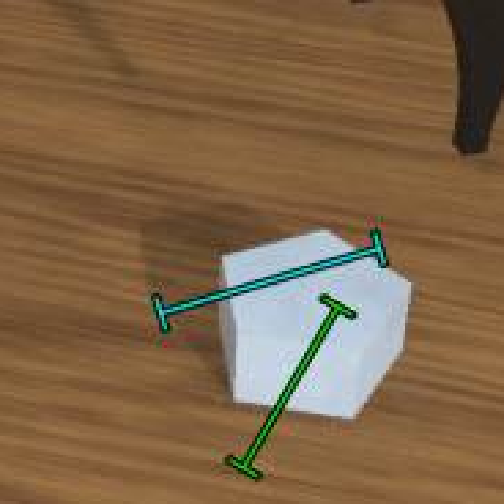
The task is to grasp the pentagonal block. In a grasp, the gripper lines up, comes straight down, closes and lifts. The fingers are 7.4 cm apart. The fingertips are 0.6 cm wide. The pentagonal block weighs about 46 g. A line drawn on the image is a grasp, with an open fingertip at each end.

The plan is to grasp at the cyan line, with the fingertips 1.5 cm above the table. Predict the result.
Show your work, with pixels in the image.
Open fingertips: (160, 313) and (379, 248)
Way in: clear.
The fingers overlap it by 1.1 cm from their tips.
Width at the pads: 3.8 cm
Once gripped, the pads press on it about 20° from head-on.
Weight: about 46 g
Center of mass: (308, 323), 2.0 cm horizontally from the middle of where it's gripped
The pads can hold that.
Answer: It's held firmly, and lifts cleanly.
